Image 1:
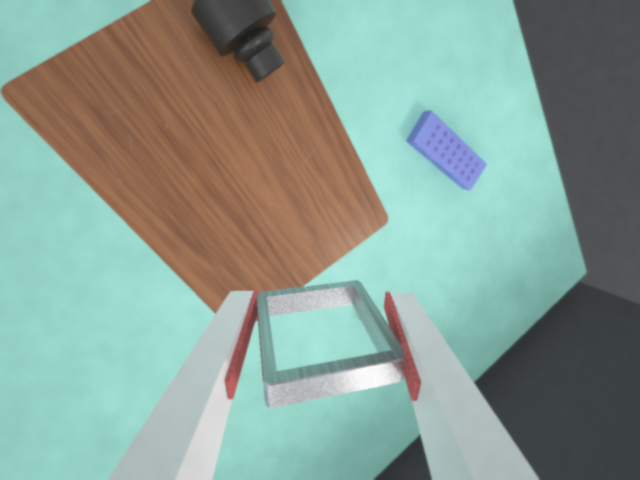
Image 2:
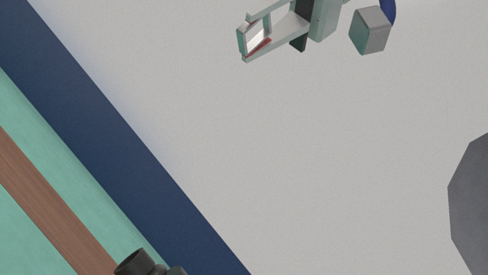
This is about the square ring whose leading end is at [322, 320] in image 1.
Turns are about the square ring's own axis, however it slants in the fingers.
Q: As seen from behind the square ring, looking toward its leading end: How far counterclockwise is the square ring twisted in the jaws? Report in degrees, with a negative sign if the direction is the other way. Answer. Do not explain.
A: -13

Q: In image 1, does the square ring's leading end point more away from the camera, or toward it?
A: Toward

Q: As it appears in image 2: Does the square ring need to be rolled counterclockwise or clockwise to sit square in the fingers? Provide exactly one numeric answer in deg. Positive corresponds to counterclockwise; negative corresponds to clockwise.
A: -13
